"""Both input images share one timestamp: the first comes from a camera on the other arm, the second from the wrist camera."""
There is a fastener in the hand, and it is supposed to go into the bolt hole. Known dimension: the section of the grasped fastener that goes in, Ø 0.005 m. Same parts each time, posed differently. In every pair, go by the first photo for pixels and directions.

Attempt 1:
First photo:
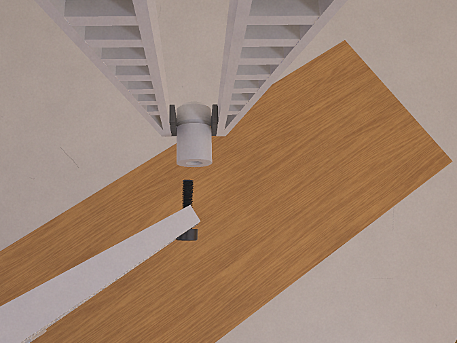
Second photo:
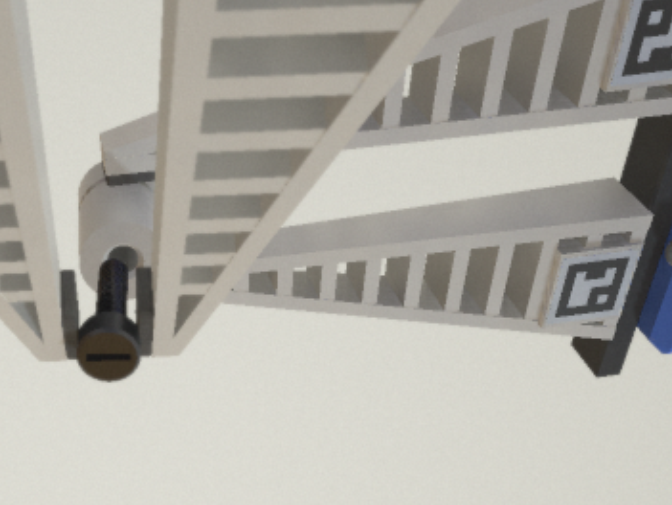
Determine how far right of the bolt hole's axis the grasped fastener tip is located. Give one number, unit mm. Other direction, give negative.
-2.7
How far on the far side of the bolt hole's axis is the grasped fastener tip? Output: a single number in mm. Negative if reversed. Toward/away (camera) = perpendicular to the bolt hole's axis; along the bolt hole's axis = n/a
+1.7

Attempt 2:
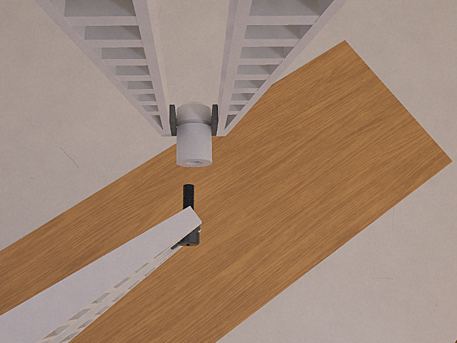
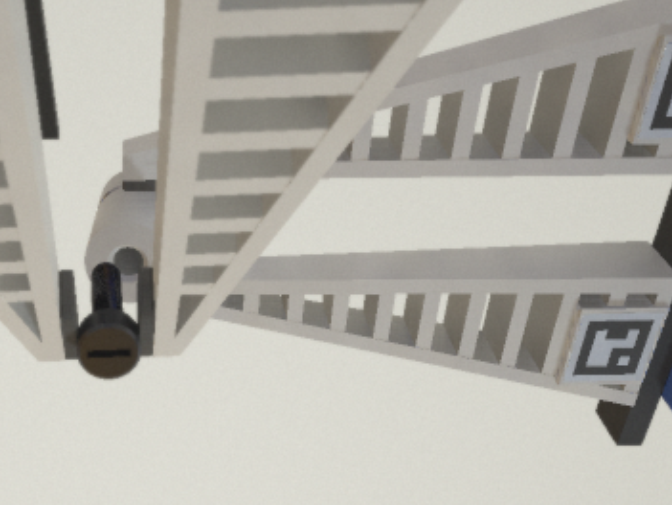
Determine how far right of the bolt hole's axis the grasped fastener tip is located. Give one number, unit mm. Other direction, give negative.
-2.4
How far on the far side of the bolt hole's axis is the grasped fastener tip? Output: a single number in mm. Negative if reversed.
+2.8

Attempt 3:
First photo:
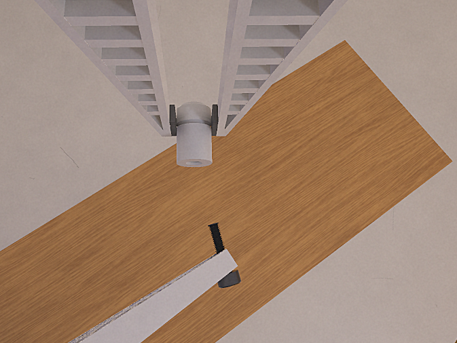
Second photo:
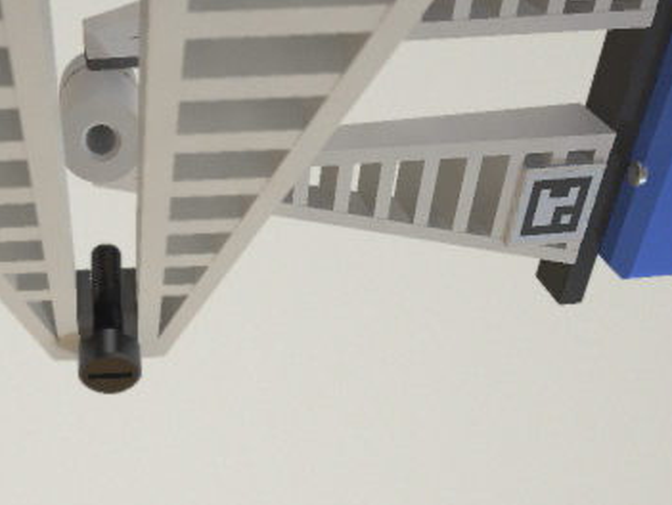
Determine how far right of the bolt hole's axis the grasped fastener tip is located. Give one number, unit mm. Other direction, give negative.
+7.5

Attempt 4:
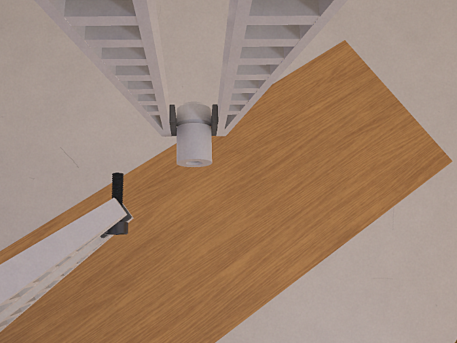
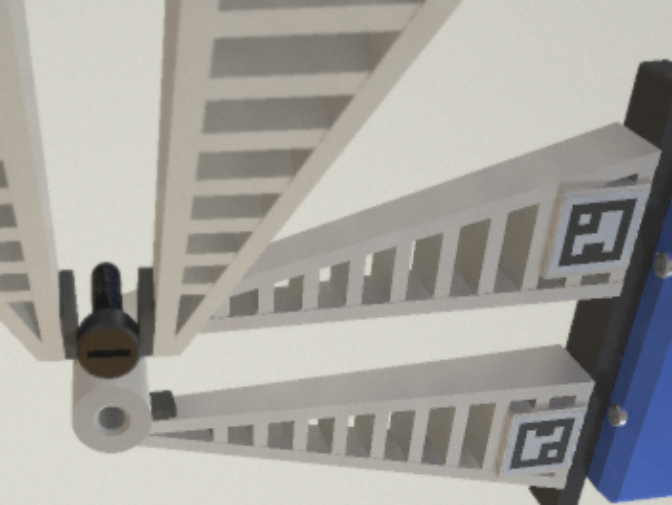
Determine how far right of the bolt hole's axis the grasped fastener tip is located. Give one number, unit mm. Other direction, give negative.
-32.0
